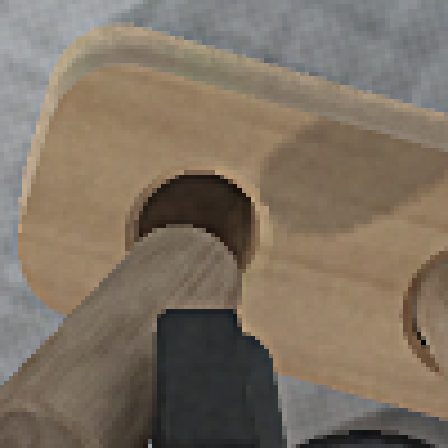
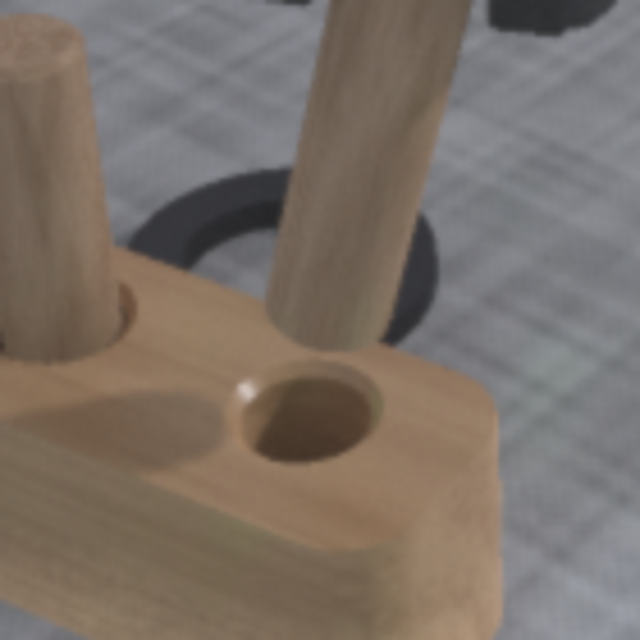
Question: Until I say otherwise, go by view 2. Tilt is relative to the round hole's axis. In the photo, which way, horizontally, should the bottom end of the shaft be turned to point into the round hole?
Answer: Right
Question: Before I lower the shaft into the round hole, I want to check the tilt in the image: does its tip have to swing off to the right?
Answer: Yes
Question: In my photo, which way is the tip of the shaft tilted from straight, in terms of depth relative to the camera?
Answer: Away from the camera
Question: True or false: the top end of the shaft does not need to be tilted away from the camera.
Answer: False
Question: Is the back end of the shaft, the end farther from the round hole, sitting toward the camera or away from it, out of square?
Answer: Toward the camera
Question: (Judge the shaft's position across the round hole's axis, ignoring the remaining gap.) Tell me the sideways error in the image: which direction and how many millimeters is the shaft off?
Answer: Right, 3.4 mm
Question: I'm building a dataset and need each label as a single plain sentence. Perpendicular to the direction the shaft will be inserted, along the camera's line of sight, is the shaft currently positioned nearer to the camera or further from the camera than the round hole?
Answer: It is positioned further from the camera.
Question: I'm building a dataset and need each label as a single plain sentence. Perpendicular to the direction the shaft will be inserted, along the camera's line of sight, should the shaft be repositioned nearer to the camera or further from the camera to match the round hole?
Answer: It should be repositioned nearer to the camera.
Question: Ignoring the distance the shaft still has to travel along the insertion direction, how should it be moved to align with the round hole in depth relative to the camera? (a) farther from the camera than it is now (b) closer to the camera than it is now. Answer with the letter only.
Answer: b
